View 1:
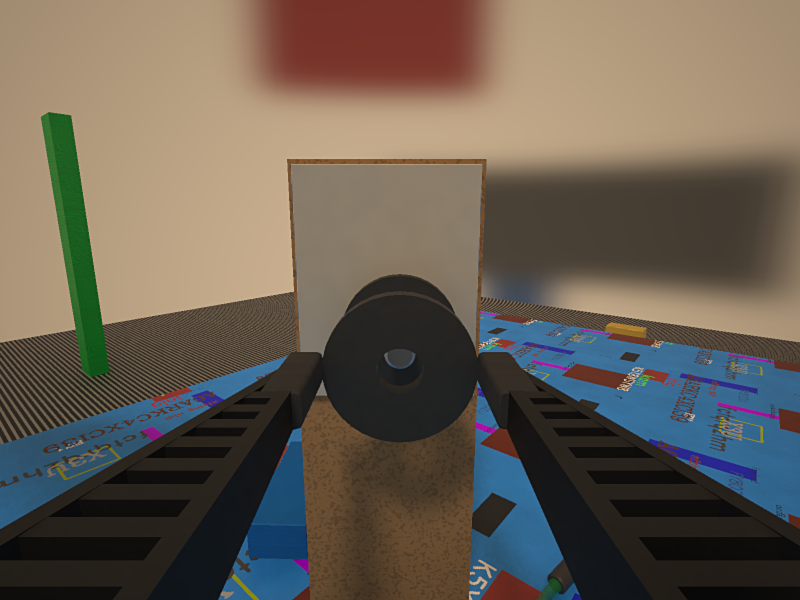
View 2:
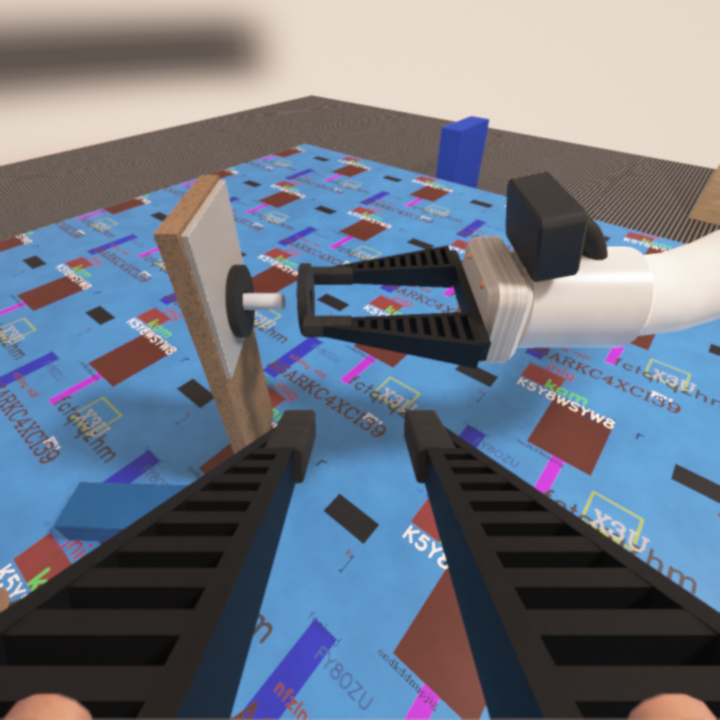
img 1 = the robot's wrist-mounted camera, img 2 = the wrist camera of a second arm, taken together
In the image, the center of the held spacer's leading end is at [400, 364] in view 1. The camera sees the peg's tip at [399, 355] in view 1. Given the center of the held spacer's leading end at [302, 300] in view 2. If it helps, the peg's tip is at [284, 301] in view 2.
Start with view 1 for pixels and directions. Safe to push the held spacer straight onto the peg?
Yes. It's lined up and straight, so guide it straight on.
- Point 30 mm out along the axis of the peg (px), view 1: [399, 392]
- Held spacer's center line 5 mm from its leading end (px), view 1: [400, 370]
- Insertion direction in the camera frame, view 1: [0.00, -0.21, 0.98]
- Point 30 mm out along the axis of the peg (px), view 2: [330, 301]
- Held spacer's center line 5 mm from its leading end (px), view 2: [309, 299]
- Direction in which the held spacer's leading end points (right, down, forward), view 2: [-1.00, 0.00, 0.00]
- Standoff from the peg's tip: 11.6 mm
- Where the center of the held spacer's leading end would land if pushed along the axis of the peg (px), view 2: [284, 300]
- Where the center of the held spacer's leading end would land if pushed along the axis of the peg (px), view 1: [400, 352]
